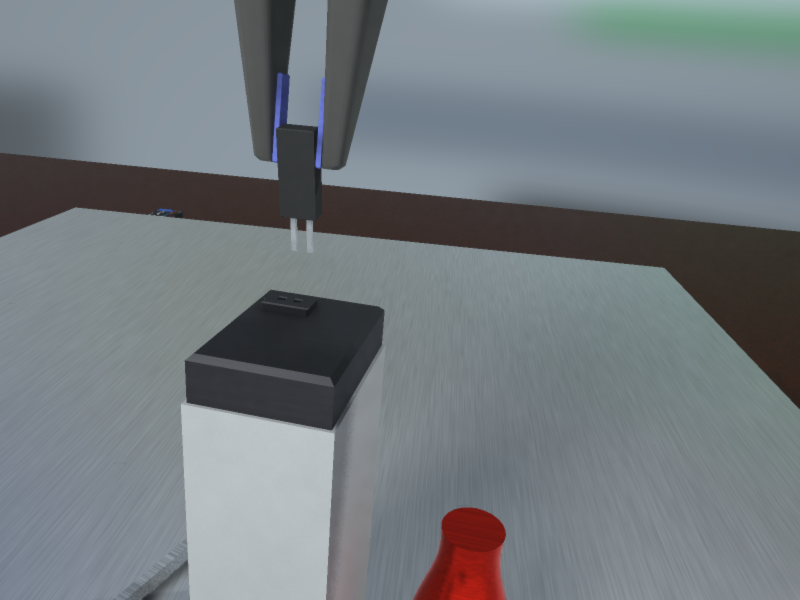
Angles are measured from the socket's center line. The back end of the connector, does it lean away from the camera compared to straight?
No
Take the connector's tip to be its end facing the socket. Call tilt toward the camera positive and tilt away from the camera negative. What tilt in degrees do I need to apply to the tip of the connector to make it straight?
+7°
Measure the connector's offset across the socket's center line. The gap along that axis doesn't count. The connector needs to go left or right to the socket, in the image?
Left
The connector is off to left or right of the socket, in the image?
Right
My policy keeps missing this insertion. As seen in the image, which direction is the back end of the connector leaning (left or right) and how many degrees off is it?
Left, 3 degrees
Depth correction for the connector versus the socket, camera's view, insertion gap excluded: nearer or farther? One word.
nearer
